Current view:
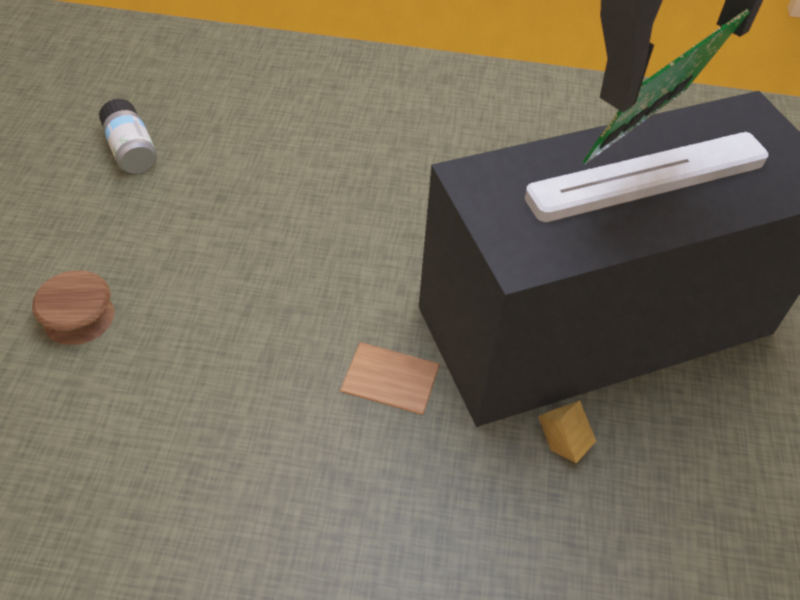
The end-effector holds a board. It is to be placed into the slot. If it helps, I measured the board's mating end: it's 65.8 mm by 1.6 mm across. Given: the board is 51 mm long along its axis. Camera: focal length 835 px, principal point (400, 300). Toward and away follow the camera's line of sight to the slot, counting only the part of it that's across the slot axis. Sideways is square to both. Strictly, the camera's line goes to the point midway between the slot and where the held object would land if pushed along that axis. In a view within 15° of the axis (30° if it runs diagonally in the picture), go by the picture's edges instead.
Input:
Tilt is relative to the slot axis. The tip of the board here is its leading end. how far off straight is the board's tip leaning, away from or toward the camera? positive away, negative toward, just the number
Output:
+13°

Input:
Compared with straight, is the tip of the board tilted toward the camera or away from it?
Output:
The tip is tilted 13° away from the camera.

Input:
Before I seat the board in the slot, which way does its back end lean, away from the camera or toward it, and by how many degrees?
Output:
Toward the camera, by 13 degrees.

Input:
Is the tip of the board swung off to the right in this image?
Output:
No.

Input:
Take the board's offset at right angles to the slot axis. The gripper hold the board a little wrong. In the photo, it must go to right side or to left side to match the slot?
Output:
Right side

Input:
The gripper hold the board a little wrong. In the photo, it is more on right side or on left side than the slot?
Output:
Left side

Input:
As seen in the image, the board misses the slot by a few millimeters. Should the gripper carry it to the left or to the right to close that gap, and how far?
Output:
To the right, 3.0 mm

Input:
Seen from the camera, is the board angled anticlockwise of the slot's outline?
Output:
Yes

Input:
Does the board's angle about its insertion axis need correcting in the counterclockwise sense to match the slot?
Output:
No.

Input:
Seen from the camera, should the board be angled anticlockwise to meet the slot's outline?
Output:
No
